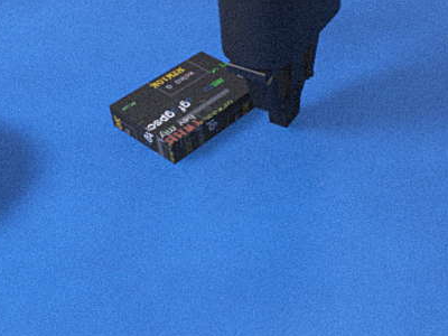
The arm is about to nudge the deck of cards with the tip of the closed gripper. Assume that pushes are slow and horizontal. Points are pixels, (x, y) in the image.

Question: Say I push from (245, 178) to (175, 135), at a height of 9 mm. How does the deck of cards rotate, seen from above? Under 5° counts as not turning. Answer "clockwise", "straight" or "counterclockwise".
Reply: clockwise
